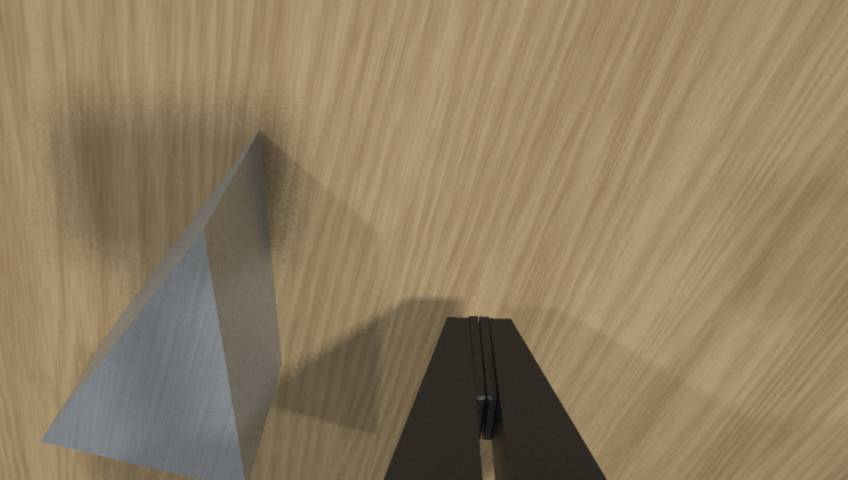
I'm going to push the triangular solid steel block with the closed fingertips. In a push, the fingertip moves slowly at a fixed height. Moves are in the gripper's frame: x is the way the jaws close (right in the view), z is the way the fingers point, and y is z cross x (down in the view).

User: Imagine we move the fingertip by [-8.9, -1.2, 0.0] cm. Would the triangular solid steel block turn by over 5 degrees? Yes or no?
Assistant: Yes
